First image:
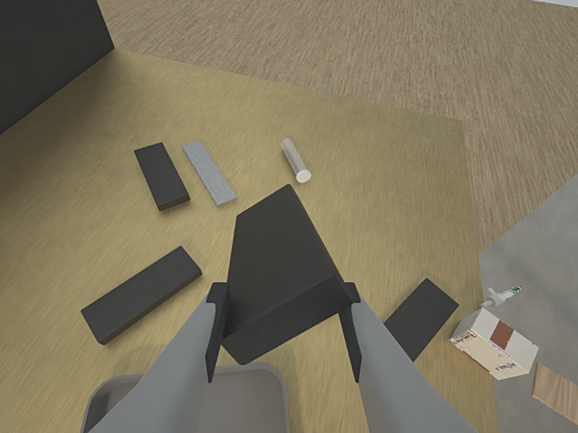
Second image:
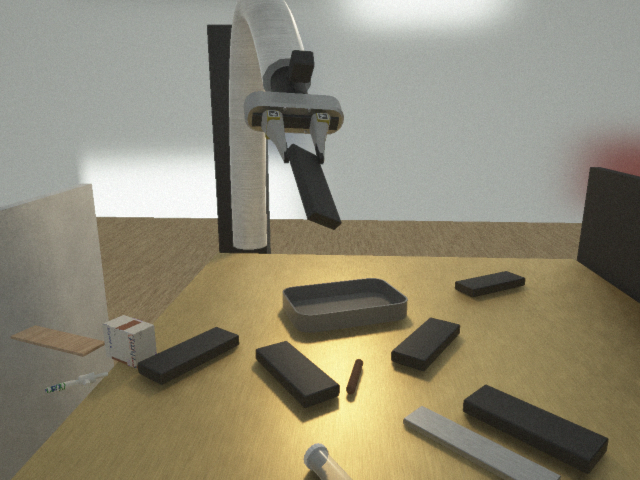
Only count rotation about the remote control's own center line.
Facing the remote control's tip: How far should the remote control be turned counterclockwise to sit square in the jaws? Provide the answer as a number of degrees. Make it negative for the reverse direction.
31
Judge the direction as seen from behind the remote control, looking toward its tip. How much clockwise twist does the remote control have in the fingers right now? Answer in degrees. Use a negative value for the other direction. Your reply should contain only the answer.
-31
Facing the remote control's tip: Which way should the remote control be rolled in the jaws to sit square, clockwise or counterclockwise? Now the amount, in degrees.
Counterclockwise, 31°
